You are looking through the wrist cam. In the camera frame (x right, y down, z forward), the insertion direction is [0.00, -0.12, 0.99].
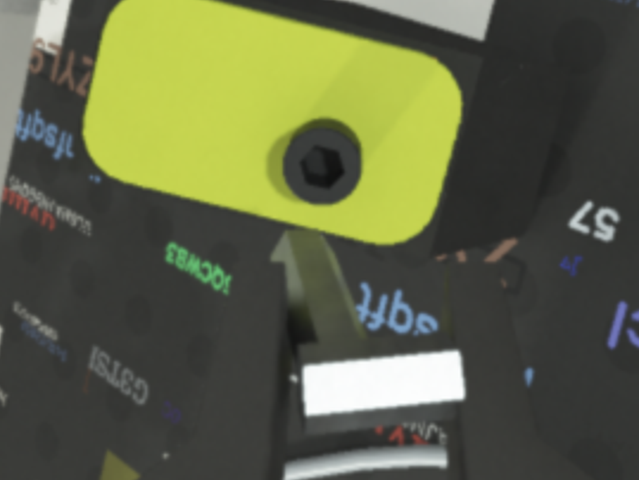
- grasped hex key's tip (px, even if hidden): [301, 253]
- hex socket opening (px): [322, 167]
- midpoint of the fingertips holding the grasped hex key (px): [366, 306]
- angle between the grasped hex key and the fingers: 31 degrees
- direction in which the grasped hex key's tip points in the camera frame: [-0.20, -0.21, 0.96]
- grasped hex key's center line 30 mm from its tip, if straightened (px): [281, 350]
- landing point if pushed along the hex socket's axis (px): [322, 155]
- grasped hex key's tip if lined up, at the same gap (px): [301, 271]
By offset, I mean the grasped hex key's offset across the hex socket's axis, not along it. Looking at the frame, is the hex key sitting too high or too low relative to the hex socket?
Too high
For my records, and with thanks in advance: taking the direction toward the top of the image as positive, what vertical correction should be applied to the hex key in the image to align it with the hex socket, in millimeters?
-2.5 mm
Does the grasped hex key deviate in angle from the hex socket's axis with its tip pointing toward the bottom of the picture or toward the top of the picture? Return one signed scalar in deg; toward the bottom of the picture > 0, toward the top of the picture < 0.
-5
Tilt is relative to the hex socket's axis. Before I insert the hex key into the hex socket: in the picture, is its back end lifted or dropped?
Dropped
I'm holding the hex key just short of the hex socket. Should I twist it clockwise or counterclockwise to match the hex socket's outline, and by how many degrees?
Clockwise, 14 degrees.
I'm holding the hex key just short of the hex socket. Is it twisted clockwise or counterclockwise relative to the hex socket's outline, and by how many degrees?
Counterclockwise, 14 degrees.
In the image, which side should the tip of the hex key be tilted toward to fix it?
Right
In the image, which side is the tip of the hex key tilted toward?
Left
